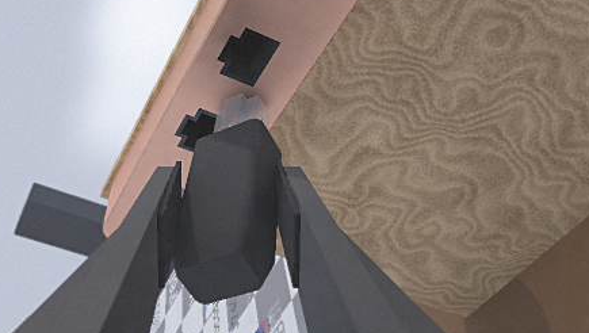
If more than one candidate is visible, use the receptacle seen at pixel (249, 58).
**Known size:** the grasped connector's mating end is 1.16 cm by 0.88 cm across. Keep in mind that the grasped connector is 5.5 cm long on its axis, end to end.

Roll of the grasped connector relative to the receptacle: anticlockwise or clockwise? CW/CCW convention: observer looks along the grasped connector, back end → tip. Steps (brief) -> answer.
Across its tip, its midline runs from (224, 119) to (264, 104)
Matched to the receptacle, that would run from (234, 128) to (254, 95)
So it's rolled about 35° clockwise
Answer: Clockwise
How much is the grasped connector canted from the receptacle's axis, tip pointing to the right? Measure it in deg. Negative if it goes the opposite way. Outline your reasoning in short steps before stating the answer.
Tip at (244, 112)
50 mm back along its center line: (221, 260)
If it were straight, that would be at (249, 270)
The difference has a component of 26.9 px to the left
At about 5.25 px/mm, that's 26.9 / 5.25 = 5.1 mm
Its back end leans asin(5.1 / 50) = 6° that way, so its tip points to the right
Answer: 6
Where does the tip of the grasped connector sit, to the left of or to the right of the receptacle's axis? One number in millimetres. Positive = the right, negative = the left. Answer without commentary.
-1.8
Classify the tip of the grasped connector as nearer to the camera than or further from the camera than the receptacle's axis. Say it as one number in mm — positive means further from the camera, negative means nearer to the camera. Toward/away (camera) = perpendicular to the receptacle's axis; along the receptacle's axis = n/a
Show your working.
Tip at (244, 112), receptacle at (249, 58)
Gap along the axis ≈ 0.8 mm
Pushed straight in, it lands at (244, 110)
Its miss has a component of 51.8 px further from the camera
Scale that way ≈ 3.31 px/mm
Offset = 51.8 / 3.31 = 15.6 mm
Answer: 15.6
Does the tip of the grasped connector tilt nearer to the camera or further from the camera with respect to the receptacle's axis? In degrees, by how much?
Further, 3°
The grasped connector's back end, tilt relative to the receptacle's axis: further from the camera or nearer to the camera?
Nearer
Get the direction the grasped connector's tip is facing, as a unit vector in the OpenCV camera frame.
[0.11, -0.56, 0.82]
